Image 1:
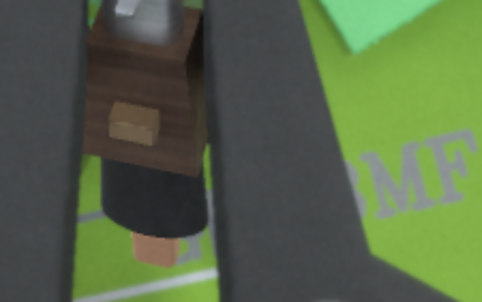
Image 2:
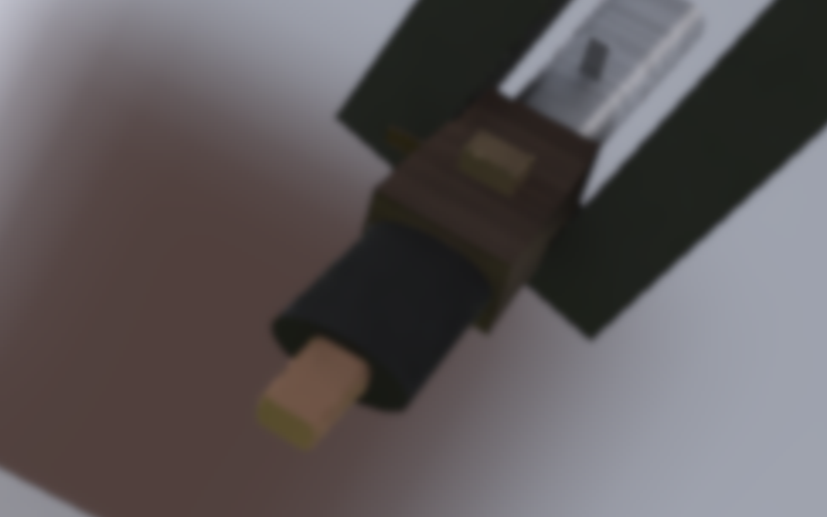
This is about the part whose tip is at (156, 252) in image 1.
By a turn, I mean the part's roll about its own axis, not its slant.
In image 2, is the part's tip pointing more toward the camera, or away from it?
Toward
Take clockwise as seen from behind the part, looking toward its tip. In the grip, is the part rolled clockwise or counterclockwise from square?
Clockwise
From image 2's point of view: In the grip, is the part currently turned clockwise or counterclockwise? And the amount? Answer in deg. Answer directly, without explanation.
Counterclockwise, 15°
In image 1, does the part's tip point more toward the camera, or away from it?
Away
